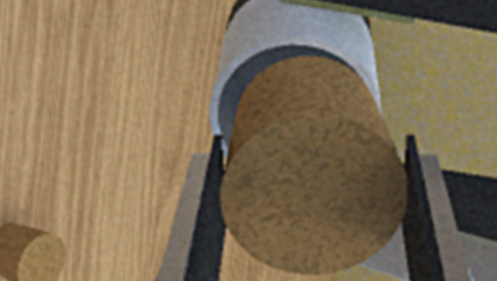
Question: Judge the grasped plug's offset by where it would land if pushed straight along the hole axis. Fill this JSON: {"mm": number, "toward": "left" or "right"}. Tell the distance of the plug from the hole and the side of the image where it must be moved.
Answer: {"mm": 2.2, "toward": "left"}
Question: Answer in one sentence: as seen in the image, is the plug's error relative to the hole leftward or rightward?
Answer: Its error is rightward.
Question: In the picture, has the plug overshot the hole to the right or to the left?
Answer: It has overshot to the right.
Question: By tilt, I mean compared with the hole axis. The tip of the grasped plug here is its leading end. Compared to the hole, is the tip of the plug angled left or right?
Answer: Left.
